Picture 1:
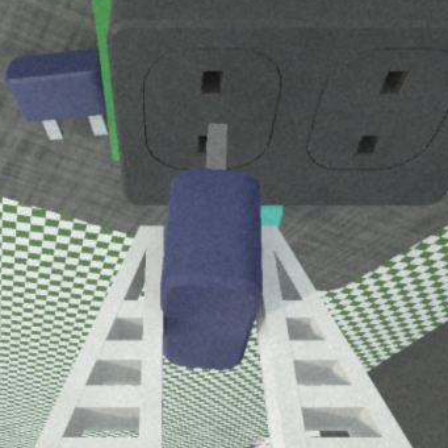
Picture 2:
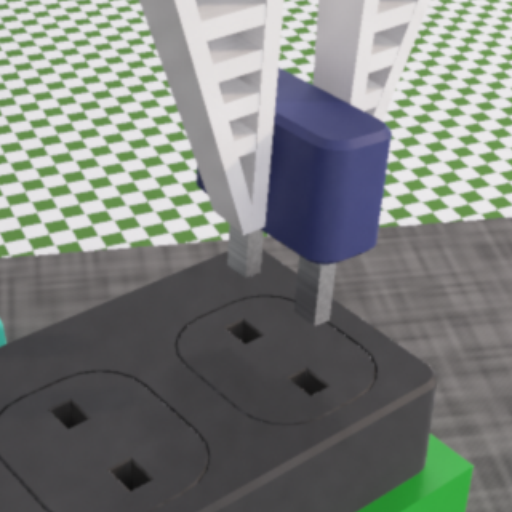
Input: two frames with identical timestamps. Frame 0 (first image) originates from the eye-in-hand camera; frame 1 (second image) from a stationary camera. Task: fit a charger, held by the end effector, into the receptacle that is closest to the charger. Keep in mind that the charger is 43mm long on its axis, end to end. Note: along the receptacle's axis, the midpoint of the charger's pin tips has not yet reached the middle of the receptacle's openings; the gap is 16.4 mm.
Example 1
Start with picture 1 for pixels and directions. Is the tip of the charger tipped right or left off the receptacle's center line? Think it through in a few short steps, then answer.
Tip at [213, 163]
30 mm back along its center line: [208, 275]
If it were straight, that would be at [221, 274]
The difference has a component of 13.0 px left
At about 4.89 px/mm, that's 13.0 / 4.89 = 2.7 mm
Its tail end leans asin(2.7 / 30) = 5° that way, so its tip points right
Answer: Right

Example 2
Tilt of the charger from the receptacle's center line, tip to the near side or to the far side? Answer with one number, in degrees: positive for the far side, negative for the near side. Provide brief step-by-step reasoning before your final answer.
If it were straight, the charger would be seen about 49° from end-on
It's seen about 50° from end-on
Its tail end leans 50 - 49 = 1° to the far side, so its tip points to the near side
Answer: -1
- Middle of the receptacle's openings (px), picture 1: [209, 116]
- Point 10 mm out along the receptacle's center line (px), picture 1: [211, 144]
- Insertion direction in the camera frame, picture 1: [0.00, -0.78, 0.63]
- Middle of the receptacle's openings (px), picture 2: [275, 355]
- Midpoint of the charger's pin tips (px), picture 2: [276, 293]
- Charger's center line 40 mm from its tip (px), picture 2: [292, 110]
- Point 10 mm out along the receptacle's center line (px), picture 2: [276, 318]
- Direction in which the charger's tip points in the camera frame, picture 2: [-0.09, 0.82, 0.57]
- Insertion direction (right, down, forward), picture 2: [-0.04, 0.77, 0.63]
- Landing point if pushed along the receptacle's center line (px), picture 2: [275, 355]
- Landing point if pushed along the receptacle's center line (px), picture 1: [210, 116]

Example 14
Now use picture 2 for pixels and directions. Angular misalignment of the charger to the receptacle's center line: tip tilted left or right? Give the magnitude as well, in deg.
Left, 3°
